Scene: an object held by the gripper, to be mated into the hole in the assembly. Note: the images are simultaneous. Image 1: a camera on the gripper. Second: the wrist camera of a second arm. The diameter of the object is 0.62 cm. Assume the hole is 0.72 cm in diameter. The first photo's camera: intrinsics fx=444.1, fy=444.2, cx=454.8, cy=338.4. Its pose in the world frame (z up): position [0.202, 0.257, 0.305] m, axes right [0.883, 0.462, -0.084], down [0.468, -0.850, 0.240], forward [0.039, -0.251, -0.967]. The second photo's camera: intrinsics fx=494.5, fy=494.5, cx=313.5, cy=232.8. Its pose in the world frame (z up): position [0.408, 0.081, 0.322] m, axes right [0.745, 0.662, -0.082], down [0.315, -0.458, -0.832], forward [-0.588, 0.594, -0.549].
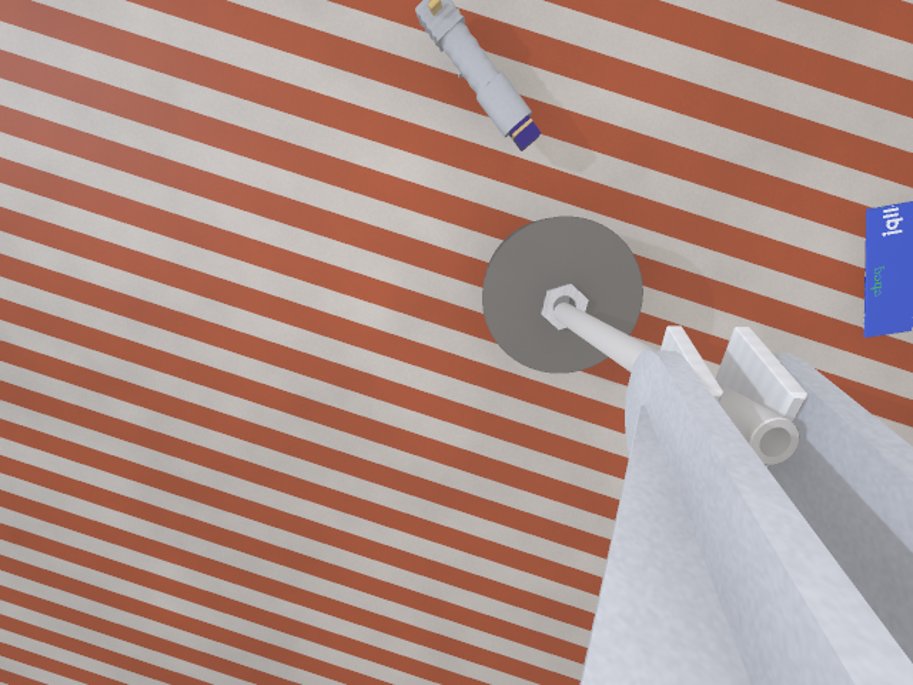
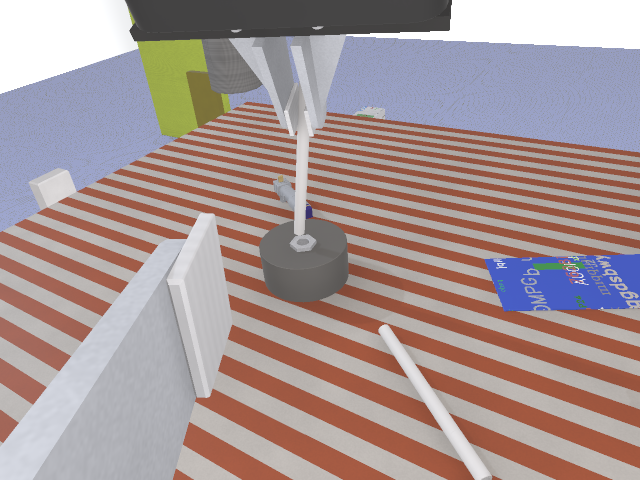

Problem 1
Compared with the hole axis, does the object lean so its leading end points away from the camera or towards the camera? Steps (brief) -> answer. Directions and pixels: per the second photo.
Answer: If it were straight, the object would be seen about 57° from end-on
It's seen about 55° from end-on
Its rear end leans 57 - 55 = 2° towards the camera, so its leading end points away from the camera
=> Away
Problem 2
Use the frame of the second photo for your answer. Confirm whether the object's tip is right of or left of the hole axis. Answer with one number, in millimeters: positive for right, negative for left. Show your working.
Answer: Leading end at (299, 232), hole at (302, 241)
Gap along the axis ≈ 6.8 mm
Pushed straight in, it lands at (300, 241)
Its miss has a component of 2.5 px left
Scale that way ≈ 1.71 px/mm
Offset = 2.5 / 1.71 = 1.5 mm
=> -1.5
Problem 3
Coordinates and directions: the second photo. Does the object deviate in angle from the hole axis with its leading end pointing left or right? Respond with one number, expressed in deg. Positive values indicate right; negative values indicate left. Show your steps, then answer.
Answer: Leading end at (299, 232)
50 mm back along its center line: (302, 153)
If it were straight, that would be at (289, 152)
The difference has a component of 12.6 px right
At about 1.92 px/mm, that's 12.6 / 1.92 = 6.6 mm
Its rear end leans asin(6.6 / 50) = 8° that way, so its leading end points left
=> -8
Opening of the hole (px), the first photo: (564, 307)
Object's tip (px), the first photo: (563, 312)
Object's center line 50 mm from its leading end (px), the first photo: (635, 356)
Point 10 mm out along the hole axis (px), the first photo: (569, 312)
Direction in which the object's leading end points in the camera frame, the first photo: [-0.05, -0.23, 0.97]
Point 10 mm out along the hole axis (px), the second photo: (301, 227)
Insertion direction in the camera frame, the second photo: [0.08, 0.83, 0.55]
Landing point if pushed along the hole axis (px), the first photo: (560, 308)
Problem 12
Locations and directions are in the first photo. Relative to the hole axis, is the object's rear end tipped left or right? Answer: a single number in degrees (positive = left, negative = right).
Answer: -8
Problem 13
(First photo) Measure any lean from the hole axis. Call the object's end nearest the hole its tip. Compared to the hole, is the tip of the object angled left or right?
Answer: Left.
